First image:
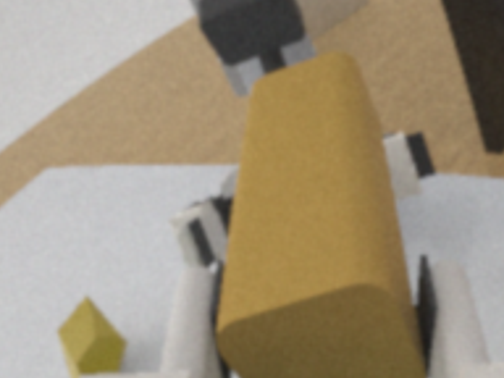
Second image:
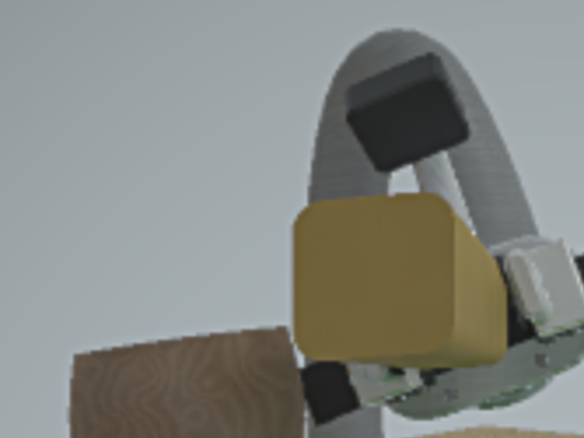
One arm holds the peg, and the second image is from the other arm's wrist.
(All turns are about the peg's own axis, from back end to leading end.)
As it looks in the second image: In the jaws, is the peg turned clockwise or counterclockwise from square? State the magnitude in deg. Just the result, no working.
Clockwise, 19.8°
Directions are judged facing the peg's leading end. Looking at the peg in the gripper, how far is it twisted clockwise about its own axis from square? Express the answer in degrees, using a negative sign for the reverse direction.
19.8
